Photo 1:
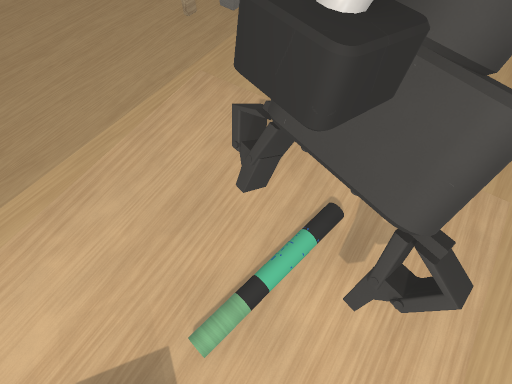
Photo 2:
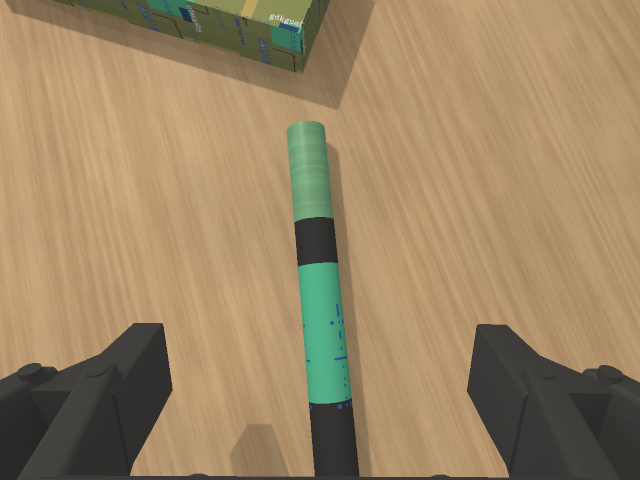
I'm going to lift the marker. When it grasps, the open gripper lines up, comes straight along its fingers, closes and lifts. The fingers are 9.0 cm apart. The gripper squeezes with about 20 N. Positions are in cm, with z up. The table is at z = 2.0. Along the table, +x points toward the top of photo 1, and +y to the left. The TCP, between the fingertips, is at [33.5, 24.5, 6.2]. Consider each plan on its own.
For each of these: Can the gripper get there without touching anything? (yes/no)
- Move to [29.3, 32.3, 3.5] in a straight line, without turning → yes
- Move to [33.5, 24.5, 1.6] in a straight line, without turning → no
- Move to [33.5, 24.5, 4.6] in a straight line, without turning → yes
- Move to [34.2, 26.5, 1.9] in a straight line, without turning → no
